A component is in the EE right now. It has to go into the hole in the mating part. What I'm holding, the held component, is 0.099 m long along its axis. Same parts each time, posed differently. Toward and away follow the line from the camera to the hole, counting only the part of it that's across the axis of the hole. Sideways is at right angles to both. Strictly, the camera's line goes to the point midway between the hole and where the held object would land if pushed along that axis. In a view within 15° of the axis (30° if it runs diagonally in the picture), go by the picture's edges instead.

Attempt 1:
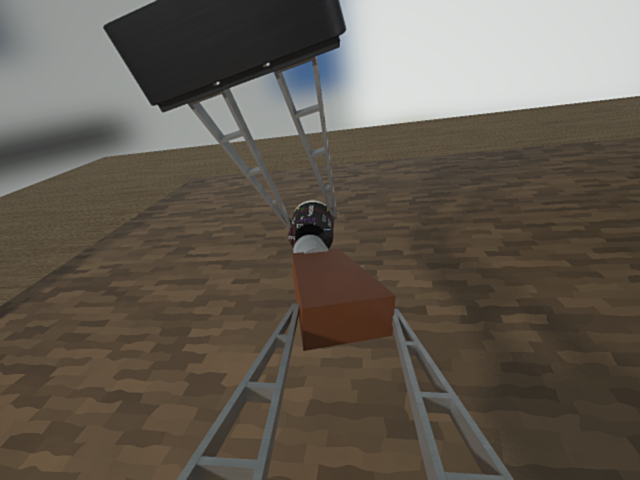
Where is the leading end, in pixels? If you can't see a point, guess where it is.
[307, 247]
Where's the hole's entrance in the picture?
[310, 237]
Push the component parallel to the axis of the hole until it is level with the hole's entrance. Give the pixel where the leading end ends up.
[309, 239]
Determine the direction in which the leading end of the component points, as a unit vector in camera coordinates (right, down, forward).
[-0.25, -0.33, 0.91]

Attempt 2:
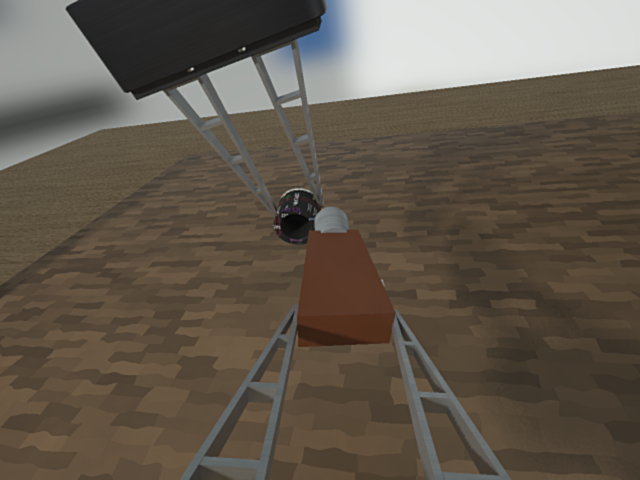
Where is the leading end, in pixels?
[330, 217]
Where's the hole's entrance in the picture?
[296, 227]
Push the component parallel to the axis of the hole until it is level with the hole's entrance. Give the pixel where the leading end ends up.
[330, 213]
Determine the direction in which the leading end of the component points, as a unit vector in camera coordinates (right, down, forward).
[-0.06, -0.59, 0.80]

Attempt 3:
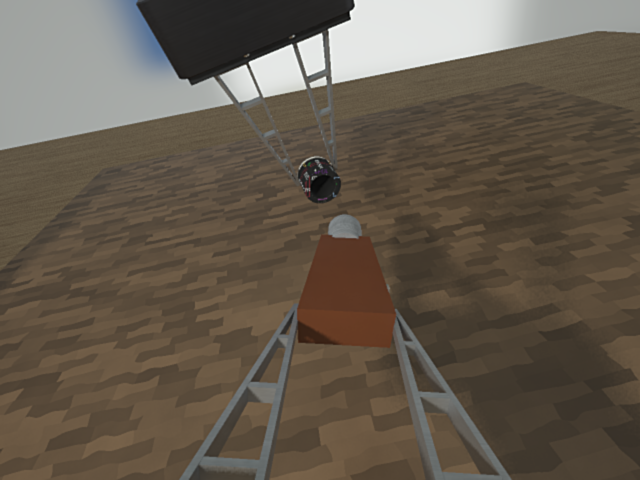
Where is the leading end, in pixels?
[344, 225]
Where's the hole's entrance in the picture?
[323, 187]
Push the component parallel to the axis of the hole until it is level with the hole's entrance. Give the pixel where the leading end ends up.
[319, 181]
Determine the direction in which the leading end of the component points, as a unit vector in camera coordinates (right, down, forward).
[0.05, -0.52, 0.85]

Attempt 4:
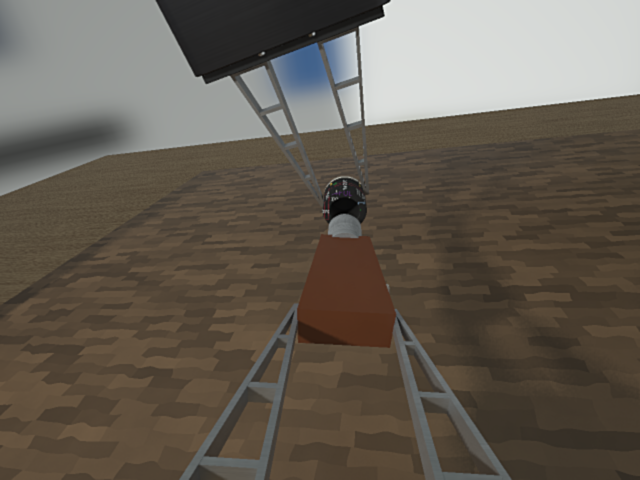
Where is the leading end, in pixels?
[344, 225]
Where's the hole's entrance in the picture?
[344, 211]
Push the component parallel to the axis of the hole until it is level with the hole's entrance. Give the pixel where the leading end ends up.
[344, 211]
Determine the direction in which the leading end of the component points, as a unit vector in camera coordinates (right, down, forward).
[0.05, -0.53, 0.85]

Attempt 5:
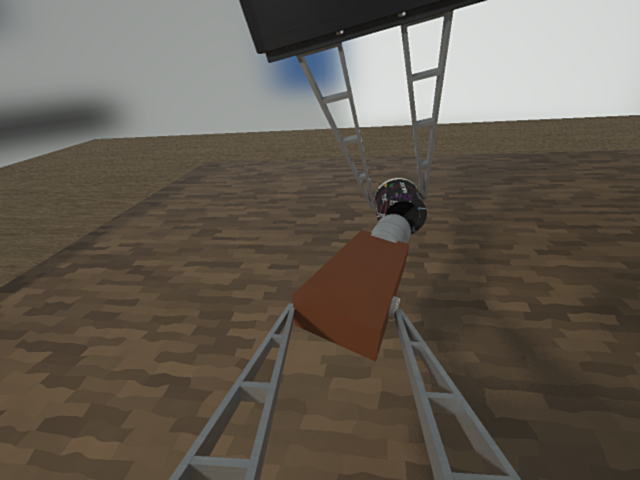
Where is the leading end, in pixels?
[396, 226]
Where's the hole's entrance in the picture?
[402, 216]
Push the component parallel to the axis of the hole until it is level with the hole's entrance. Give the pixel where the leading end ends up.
[394, 220]
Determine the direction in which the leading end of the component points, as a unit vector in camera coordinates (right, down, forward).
[0.47, -0.52, 0.72]

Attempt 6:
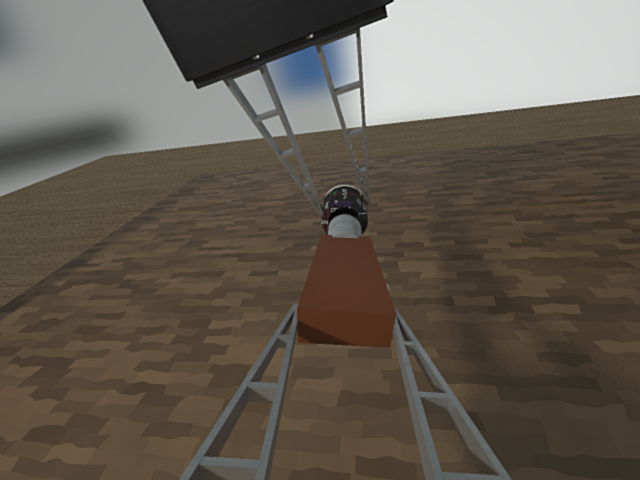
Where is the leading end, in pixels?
[344, 225]
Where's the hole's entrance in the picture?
[344, 222]
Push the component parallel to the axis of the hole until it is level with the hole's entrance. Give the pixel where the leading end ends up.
[344, 222]
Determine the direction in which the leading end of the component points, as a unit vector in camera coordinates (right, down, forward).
[0.05, -0.52, 0.85]

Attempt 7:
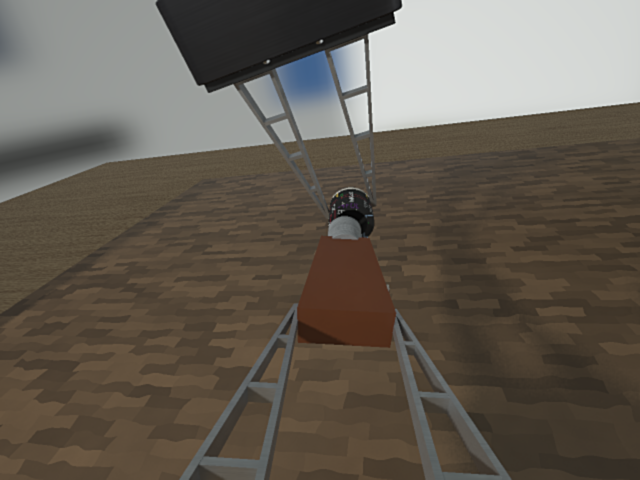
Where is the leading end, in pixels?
[344, 227]
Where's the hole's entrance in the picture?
[351, 224]
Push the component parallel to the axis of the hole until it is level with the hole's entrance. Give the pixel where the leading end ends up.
[344, 222]
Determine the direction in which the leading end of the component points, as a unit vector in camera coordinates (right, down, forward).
[0.05, -0.51, 0.86]

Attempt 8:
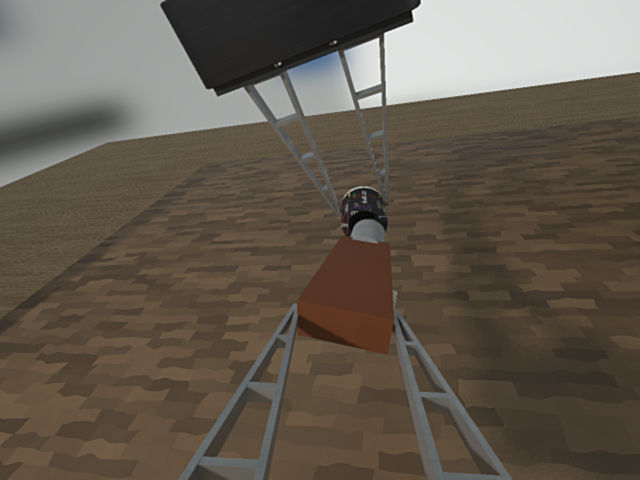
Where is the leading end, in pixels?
[369, 231]
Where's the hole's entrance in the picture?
[364, 224]
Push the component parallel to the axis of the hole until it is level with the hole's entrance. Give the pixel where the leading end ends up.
[369, 225]
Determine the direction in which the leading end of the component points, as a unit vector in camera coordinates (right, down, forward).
[0.25, -0.48, 0.84]
